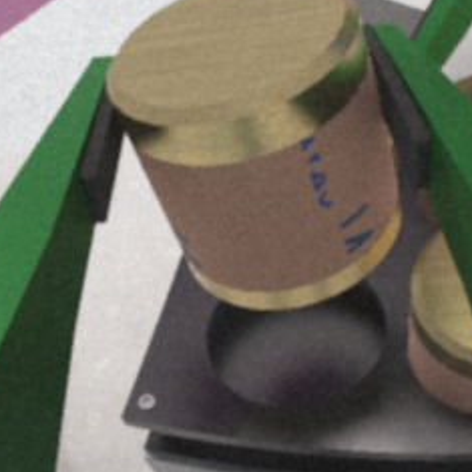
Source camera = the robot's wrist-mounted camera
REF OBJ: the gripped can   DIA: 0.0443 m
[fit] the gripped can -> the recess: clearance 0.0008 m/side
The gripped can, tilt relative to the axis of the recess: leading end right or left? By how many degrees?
6 deg right
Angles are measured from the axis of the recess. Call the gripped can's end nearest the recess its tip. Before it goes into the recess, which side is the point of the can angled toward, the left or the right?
It's angled toward the right.
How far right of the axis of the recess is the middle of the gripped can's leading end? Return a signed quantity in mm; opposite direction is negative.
+3.6
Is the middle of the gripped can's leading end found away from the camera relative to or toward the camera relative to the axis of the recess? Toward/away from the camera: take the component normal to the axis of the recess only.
Toward
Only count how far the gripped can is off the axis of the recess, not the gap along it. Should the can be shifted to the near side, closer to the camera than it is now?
No
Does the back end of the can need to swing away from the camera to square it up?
No
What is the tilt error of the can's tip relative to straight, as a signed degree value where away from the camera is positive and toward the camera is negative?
-6°
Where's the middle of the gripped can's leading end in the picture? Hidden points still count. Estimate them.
(294, 228)
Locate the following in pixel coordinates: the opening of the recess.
(295, 329)
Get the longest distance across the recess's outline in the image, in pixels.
181
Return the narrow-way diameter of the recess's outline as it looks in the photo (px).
146
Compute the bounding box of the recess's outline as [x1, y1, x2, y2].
[206, 259, 386, 408]
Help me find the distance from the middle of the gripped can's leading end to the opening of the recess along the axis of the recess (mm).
47.2
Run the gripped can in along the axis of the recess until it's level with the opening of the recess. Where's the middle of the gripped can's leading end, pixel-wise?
(312, 337)
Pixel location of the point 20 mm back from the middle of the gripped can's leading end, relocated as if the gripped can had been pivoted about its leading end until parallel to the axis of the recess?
(282, 163)
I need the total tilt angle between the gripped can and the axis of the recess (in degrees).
9
